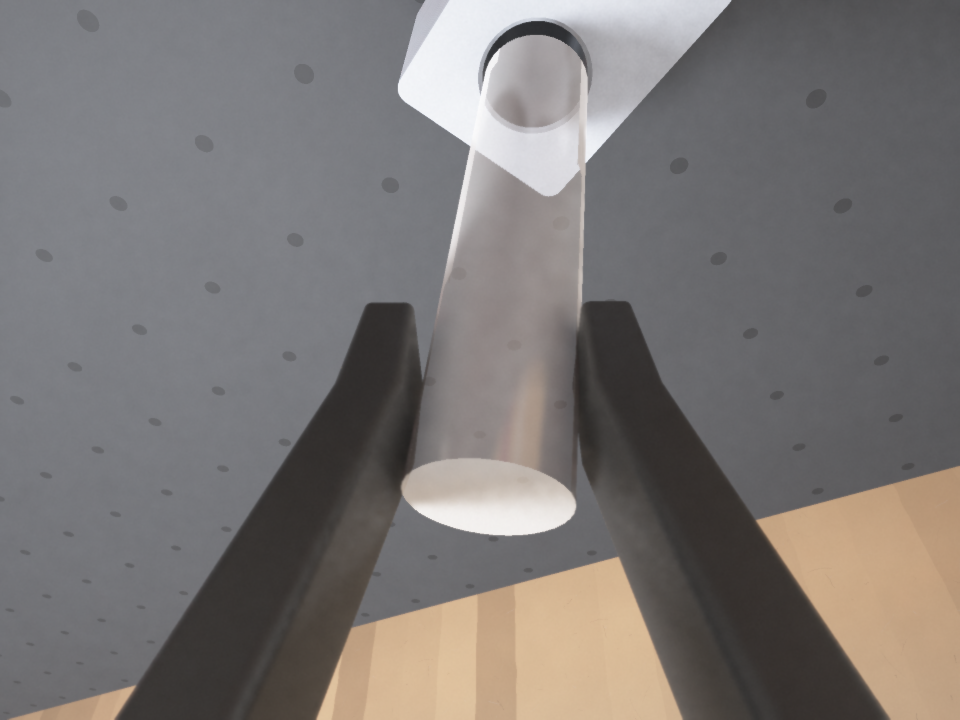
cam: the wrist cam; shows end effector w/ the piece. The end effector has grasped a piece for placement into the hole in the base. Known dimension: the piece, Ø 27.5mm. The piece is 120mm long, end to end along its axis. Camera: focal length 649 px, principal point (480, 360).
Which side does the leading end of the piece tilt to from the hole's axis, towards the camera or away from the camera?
towards
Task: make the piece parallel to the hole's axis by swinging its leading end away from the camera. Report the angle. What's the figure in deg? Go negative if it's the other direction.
8
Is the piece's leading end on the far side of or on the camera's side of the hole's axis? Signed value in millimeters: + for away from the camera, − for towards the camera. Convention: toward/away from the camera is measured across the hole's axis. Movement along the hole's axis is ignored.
0
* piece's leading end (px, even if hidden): (535, 84)
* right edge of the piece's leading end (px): (582, 79)
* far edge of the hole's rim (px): (540, 128)
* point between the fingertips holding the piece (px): (497, 349)
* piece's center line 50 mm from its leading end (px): (521, 207)
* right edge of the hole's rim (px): (587, 69)
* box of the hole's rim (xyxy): [482, 22, 587, 129]
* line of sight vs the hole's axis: 21 degrees
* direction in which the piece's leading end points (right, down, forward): [0.11, -0.80, 0.59]
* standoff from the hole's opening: 4 mm
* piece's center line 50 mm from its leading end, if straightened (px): (546, 177)
